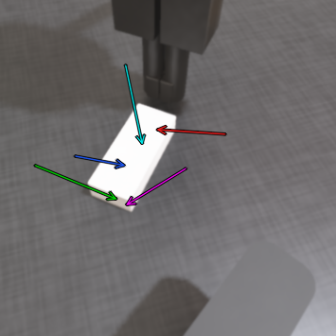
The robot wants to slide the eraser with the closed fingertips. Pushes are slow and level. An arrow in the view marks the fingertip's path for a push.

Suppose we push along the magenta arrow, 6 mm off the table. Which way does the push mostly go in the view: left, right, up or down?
left

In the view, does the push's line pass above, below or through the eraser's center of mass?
Below it

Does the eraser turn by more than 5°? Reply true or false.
true
